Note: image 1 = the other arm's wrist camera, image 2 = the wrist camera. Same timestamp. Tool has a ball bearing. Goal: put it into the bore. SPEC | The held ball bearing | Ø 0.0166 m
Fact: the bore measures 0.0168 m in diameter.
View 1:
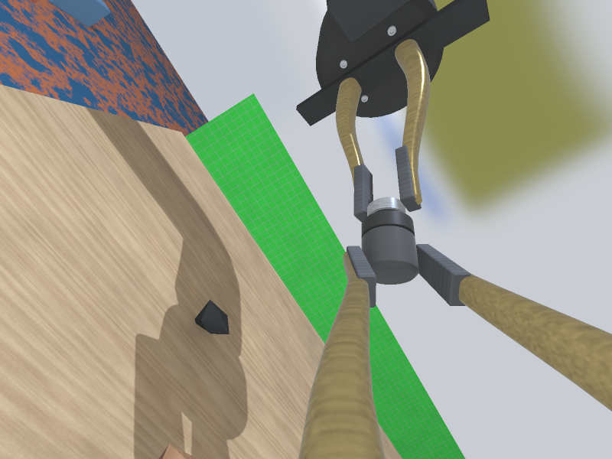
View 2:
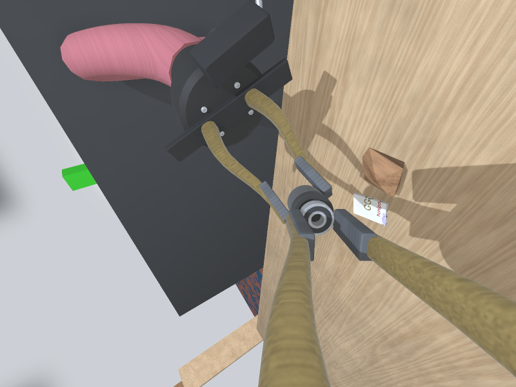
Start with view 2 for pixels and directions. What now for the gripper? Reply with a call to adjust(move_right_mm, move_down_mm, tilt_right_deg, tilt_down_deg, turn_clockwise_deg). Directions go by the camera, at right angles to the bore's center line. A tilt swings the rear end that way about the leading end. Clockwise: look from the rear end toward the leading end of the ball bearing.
adjust(0.0, 0.0, 0, 0, 0)
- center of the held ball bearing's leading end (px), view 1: (386, 218)
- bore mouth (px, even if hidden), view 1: (386, 224)
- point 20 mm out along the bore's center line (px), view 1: (384, 189)
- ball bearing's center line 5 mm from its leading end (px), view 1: (385, 209)
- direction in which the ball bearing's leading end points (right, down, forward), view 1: [-0.11, 0.84, -0.52]
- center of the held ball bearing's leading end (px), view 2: (314, 216)
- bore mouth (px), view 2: (313, 213)
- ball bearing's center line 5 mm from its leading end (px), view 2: (317, 219)
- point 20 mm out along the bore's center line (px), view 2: (323, 228)
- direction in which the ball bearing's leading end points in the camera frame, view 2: [0.00, -0.24, 0.97]
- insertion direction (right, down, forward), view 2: [0.00, -0.24, 0.97]
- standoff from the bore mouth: 3.2 mm
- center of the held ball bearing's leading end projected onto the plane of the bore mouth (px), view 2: (313, 214)
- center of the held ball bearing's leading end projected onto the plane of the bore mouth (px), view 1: (386, 224)
